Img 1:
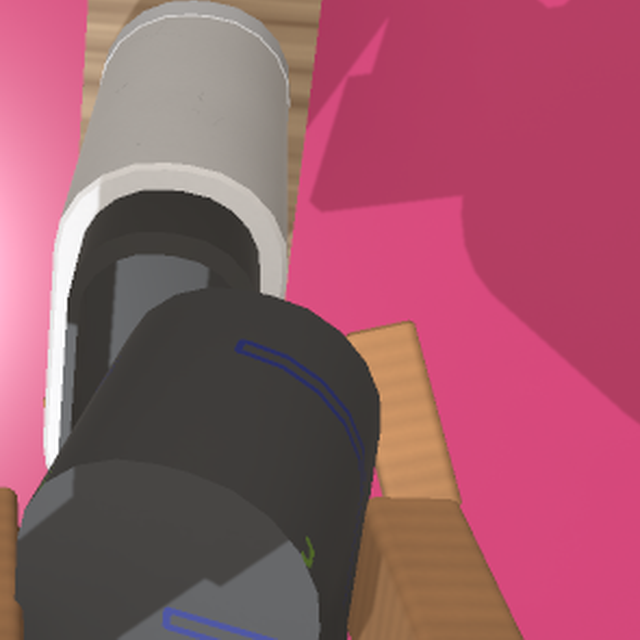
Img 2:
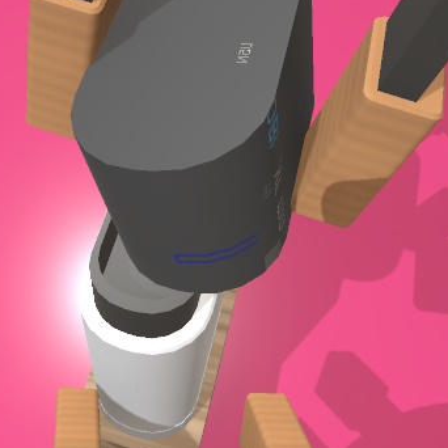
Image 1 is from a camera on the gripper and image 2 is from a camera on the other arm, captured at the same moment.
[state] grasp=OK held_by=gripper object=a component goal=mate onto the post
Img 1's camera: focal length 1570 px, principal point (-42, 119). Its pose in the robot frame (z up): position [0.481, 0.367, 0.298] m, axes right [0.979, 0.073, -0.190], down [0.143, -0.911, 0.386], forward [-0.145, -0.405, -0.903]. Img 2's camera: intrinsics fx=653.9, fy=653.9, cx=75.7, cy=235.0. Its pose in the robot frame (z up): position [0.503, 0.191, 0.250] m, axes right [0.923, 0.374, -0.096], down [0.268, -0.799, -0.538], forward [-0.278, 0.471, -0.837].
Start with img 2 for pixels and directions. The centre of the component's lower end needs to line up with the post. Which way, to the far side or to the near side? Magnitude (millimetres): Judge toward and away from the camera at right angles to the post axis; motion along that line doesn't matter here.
0.9 mm to the far side
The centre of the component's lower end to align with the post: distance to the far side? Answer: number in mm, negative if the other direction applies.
0.9
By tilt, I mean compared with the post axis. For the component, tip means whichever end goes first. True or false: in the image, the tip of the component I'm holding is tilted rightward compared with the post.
True
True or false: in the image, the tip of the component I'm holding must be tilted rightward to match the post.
False
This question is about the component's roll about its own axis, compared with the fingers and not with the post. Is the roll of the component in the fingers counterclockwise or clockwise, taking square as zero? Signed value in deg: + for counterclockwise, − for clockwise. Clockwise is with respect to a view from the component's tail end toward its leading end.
1
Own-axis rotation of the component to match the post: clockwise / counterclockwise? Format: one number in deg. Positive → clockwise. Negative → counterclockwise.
0
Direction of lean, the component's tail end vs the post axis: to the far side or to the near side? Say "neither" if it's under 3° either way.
neither
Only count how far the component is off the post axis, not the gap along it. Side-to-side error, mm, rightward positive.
9.9 mm
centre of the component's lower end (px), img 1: (235, 504)
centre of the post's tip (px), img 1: (153, 412)
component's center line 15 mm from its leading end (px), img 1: (198, 594)
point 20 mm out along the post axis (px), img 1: (138, 518)
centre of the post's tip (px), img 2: (164, 208)
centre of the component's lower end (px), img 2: (221, 163)
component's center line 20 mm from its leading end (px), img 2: (205, 80)
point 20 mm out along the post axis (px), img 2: (165, 142)
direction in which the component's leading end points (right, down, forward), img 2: [0.30, 0.55, 0.78]
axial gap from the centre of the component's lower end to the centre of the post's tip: 16.4 mm
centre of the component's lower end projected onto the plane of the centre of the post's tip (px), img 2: (214, 215)
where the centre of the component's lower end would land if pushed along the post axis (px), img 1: (240, 417)
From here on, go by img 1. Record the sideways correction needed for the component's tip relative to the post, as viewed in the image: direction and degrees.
Left, 12°
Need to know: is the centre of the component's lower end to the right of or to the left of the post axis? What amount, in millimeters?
9.9 mm right
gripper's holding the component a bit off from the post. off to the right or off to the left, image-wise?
to the right
